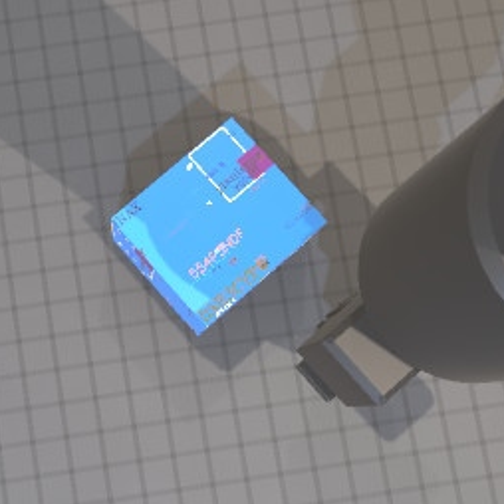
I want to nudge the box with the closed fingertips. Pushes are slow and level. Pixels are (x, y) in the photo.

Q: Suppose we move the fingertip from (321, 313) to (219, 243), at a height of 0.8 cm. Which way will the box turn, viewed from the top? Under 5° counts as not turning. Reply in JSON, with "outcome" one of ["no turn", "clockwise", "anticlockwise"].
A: {"outcome": "no turn"}
